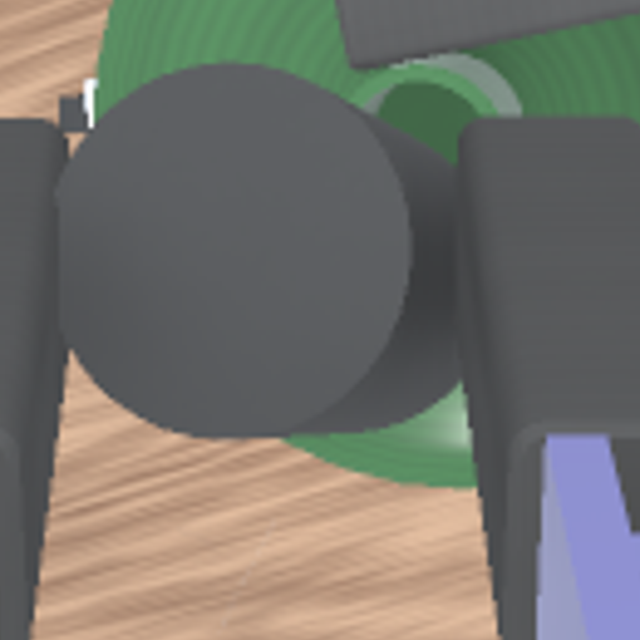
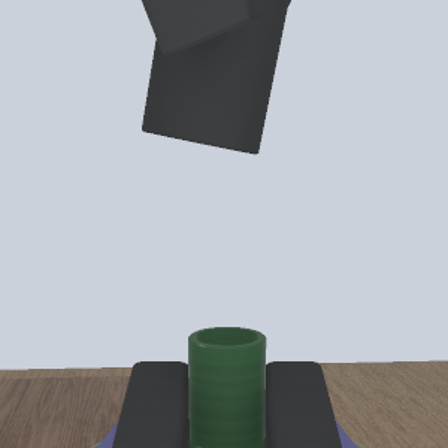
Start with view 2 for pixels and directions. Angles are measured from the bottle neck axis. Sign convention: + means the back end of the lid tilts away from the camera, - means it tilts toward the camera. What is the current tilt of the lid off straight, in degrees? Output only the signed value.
+1.8
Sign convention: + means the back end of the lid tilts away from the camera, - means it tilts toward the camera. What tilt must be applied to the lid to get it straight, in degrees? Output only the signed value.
-1.8
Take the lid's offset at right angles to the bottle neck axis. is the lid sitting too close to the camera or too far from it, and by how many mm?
too far from the camera, 1.9 mm
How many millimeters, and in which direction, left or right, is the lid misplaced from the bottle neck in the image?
4.2 mm, left
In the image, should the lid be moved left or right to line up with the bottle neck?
Right
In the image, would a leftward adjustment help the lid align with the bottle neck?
No
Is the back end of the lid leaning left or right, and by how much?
Right, 11.2°
